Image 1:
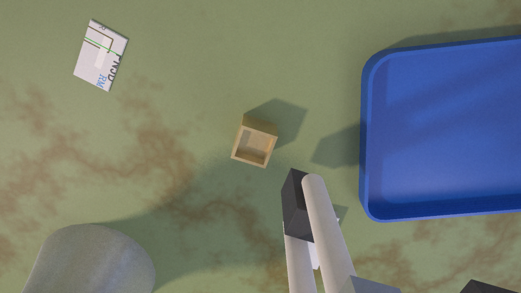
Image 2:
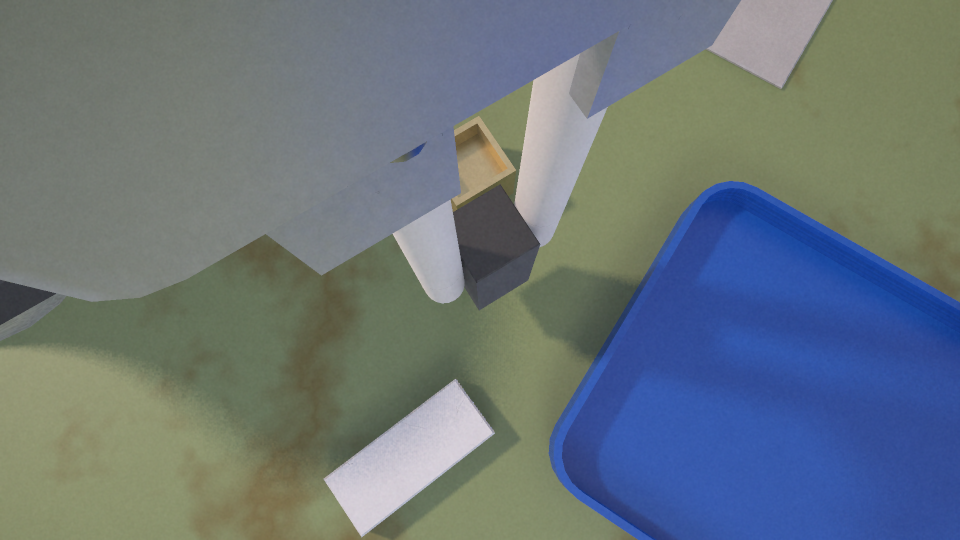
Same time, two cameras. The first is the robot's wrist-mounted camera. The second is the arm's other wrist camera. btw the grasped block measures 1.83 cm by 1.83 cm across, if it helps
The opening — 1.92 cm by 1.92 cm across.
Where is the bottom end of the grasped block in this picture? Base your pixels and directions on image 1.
x=298, y=183
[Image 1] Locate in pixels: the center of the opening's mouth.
x=253, y=147
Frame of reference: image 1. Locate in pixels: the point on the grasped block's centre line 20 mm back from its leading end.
x=302, y=200
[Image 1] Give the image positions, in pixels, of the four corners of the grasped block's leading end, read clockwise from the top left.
x=290, y=167, x=317, y=175, x=306, y=198, x=280, y=190
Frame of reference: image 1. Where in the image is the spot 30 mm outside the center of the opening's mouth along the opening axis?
x=252, y=170
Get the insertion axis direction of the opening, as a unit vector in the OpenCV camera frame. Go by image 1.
[0.01, -0.41, 0.91]
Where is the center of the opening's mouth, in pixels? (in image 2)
x=467, y=160
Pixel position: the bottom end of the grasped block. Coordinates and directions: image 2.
x=488, y=271
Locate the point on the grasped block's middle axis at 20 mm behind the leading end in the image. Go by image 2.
x=488, y=256
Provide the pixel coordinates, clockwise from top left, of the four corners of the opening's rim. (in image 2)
x=428, y=151, x=477, y=123, x=507, y=168, x=458, y=197
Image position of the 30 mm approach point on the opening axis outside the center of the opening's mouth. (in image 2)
x=464, y=117
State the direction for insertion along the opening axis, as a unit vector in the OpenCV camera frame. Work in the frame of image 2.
[0.01, 0.22, 0.98]
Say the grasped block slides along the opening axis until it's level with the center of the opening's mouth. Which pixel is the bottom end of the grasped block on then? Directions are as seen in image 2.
x=488, y=271
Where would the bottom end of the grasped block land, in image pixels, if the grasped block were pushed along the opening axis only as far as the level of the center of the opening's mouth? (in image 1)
x=298, y=183
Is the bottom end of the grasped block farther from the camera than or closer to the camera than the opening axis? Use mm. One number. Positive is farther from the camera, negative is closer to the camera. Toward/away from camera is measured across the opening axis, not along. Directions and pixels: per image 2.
-38.3
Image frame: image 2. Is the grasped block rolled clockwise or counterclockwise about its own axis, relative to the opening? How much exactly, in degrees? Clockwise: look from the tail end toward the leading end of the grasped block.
0°
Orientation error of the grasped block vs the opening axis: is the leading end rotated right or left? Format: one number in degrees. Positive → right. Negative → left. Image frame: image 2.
0
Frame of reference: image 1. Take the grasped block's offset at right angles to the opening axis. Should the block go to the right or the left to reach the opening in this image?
The left
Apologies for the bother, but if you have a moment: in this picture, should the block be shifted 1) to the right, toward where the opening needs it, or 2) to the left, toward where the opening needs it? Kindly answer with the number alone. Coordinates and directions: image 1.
2
